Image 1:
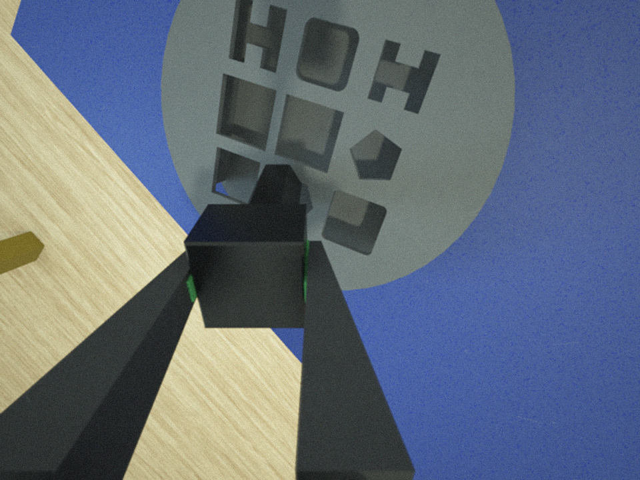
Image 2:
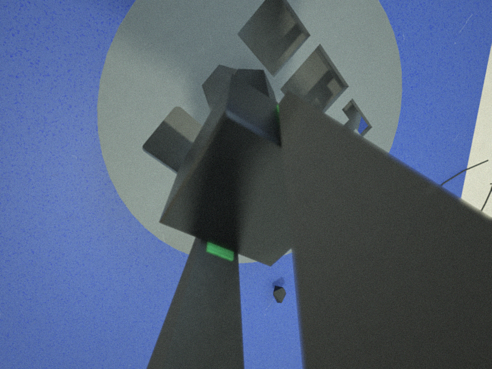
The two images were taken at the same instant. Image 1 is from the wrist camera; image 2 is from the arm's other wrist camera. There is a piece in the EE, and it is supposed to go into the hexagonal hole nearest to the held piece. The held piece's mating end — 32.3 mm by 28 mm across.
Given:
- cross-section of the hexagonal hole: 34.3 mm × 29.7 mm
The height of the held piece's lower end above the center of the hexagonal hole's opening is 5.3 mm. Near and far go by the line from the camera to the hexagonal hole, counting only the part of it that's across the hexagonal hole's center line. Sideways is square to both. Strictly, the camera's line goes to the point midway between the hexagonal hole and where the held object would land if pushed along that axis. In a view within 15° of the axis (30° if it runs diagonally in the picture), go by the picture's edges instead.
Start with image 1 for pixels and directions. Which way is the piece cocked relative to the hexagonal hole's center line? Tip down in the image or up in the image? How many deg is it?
Up, 17 degrees
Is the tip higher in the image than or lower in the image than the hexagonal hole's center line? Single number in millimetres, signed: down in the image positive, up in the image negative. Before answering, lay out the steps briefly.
Tip at (278, 183), hexagonal hole at (291, 199)
Gap along the axis ≈ 5.3 mm
Pushed straight in, it lands at (282, 182)
Its miss has a component of 20.3 px up in the image
Scale that way ≈ 1.42 px/mm
Offset = 20.3 / 1.42 = 14.3 mm
=> -14.3
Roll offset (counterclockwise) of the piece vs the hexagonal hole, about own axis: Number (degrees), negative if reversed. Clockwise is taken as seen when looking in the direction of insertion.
14
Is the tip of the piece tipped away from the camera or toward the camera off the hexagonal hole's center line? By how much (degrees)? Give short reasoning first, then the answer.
Tip at (278, 183)
50 mm back along its center line: (269, 216)
If it were straight, that would be at (241, 202)
The difference has a component of 13.9 px toward the camera
At about 1.46 px/mm, that's 13.9 / 1.46 = 9.5 mm
Its tail end leans asin(9.5 / 50) = 11° that way, so its tip points away from the camera
=> Away, 11 degrees
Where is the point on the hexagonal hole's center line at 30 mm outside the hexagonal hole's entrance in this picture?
(273, 212)
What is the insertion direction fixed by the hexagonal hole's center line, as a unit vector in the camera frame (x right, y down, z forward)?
[0.32, -0.36, 0.88]
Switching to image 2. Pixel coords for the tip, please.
(249, 91)
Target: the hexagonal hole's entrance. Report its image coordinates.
(227, 91)
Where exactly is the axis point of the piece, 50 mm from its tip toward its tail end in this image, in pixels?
(250, 122)
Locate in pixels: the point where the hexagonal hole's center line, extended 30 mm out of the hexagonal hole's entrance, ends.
(239, 96)
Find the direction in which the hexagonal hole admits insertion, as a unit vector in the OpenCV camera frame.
[-0.29, -0.41, 0.87]
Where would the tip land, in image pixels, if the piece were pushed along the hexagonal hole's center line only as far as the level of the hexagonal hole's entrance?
(247, 90)
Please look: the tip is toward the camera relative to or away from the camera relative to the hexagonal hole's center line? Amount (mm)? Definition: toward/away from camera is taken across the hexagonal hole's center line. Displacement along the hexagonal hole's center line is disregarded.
Away, 13.5 mm
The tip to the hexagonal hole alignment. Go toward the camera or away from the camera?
Toward
